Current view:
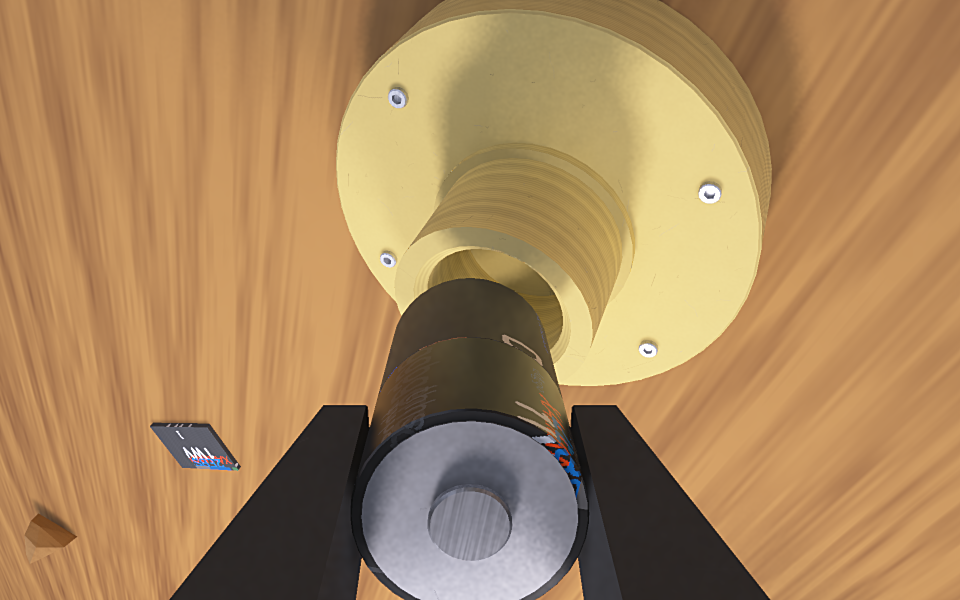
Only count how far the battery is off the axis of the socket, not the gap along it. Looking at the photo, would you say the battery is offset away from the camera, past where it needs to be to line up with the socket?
No
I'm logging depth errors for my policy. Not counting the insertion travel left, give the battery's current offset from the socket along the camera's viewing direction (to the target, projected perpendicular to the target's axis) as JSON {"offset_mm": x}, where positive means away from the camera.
{"offset_mm": -4}
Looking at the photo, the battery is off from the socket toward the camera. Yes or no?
Yes
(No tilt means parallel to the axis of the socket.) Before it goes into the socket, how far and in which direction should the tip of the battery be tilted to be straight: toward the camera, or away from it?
30° toward the camera
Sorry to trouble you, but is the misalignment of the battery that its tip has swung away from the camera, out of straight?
Yes
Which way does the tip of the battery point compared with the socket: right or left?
Left
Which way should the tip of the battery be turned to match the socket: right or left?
Right
